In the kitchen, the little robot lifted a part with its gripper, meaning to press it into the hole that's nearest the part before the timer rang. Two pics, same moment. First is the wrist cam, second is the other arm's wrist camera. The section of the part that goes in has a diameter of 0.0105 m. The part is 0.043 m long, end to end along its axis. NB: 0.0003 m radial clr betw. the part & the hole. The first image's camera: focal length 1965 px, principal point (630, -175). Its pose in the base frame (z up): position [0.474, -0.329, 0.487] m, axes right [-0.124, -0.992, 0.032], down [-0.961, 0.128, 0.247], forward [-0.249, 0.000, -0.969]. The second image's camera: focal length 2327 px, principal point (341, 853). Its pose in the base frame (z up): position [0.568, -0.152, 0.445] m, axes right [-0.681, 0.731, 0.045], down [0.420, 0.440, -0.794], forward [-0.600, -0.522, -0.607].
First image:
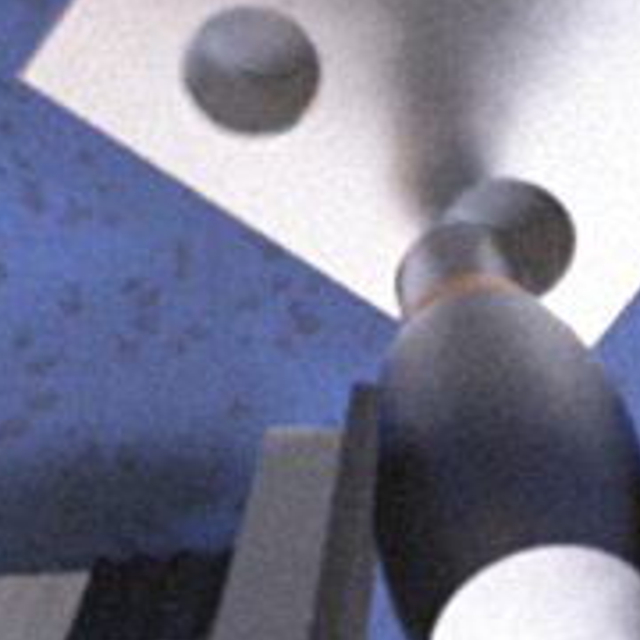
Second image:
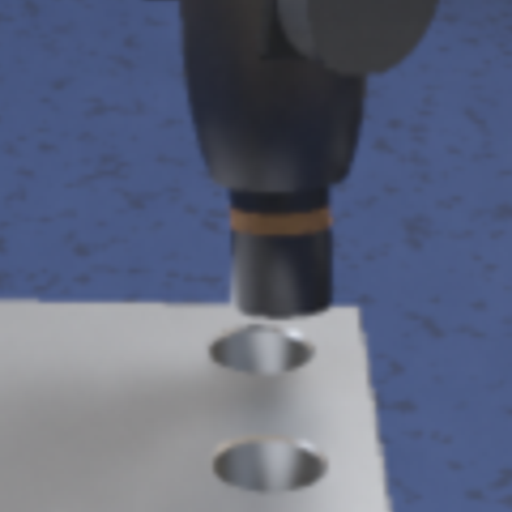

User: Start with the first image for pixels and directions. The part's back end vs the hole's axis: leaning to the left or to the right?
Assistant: right
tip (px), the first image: (457, 275)
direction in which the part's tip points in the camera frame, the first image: [-0.21, -0.31, 0.93]
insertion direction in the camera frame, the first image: [-0.03, -0.25, 0.97]

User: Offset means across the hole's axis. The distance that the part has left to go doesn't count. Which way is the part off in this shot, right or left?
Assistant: It's off to the left.

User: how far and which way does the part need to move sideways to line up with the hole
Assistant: 4.0 mm right
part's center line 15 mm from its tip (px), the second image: (279, 161)
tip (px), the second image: (283, 307)
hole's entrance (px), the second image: (260, 348)
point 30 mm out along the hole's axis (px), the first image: (497, 438)
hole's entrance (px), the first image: (509, 242)

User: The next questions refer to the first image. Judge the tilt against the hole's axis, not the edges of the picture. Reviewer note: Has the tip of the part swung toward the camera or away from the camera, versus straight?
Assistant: The tip has swung 3° toward the camera.

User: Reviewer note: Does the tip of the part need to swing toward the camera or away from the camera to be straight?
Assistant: The tip needs to swing 3° away from the camera.
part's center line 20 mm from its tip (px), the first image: (492, 421)
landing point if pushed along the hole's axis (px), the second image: (281, 363)
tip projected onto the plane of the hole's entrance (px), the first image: (461, 240)
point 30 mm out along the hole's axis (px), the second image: (267, 72)

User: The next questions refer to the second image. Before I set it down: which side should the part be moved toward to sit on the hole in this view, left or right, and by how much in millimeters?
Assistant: Left, 2.3 millimeters
